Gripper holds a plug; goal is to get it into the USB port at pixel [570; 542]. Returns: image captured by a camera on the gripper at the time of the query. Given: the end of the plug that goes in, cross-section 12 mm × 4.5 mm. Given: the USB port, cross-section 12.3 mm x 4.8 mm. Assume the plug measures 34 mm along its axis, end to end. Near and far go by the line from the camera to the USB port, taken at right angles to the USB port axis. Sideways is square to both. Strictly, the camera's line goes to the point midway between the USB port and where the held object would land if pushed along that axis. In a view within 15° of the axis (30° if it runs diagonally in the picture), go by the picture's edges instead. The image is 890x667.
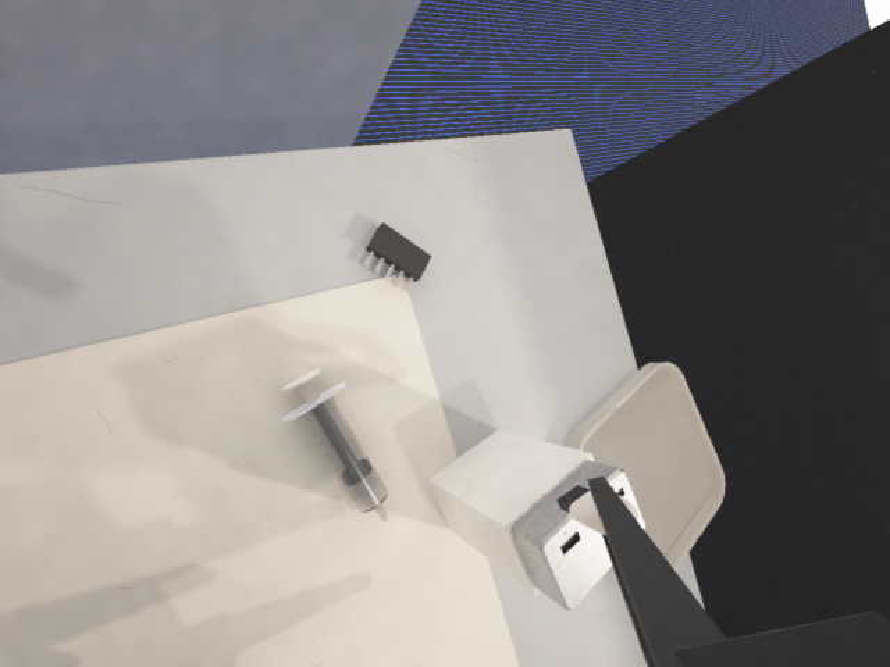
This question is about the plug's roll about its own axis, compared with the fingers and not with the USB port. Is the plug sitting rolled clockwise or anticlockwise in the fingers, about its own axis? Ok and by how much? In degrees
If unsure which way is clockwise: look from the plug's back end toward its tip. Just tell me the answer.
anticlockwise, 3 degrees
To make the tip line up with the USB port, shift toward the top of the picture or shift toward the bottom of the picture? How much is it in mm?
down, 17.6 mm
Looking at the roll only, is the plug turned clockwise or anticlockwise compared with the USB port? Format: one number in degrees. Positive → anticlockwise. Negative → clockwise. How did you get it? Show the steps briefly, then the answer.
Across its tip, its midline runs from (558, 504) to (579, 489)
Matched to the USB port, that would run from (558, 504) to (579, 489)
So it's rolled about 0°
Final answer: 0
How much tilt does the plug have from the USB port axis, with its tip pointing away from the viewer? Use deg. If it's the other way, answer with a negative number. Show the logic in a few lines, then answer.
If it were straight, the plug would be seen about 47° from end-on
It's seen about 34° from end-on
Its back end leans 47 - 34 = 13° toward the viewer, so its tip points away from the viewer
Final answer: 13
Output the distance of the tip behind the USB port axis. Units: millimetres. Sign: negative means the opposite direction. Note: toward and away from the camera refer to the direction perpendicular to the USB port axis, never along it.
-21.9
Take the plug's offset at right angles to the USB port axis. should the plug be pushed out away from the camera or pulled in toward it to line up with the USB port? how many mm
pushed out away from the camera, 21.9 mm
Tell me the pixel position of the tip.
(569, 496)
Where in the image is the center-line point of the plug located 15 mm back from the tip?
(590, 505)
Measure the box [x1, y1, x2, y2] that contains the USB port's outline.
[560, 530, 580, 555]
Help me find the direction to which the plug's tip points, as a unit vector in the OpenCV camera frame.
[-0.25, 0.16, 0.95]
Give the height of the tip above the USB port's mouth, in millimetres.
11.5 mm
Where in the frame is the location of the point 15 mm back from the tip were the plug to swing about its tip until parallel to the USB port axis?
(597, 508)
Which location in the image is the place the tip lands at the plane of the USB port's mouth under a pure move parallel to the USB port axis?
(550, 489)
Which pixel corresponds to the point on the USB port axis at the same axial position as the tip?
(590, 553)
